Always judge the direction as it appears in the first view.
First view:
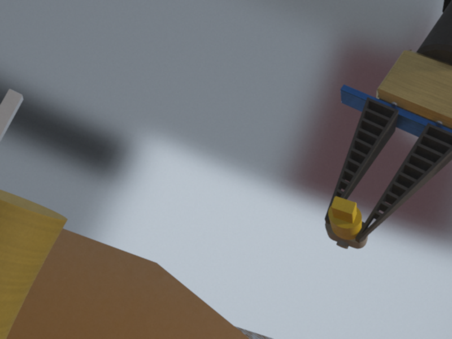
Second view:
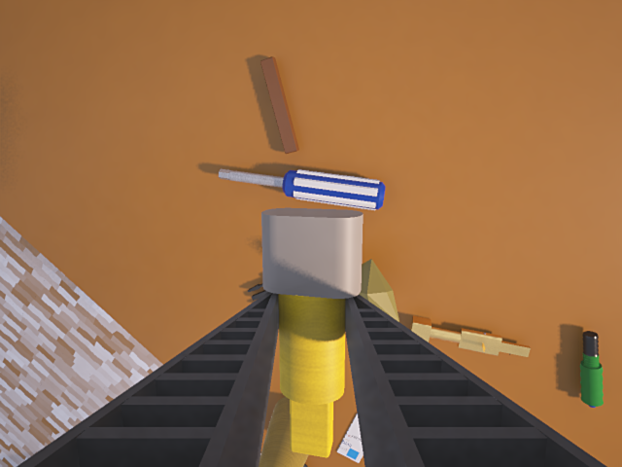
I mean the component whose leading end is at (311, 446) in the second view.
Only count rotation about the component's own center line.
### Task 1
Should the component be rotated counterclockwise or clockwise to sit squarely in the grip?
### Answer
Clockwise
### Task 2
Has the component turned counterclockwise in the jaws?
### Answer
Yes
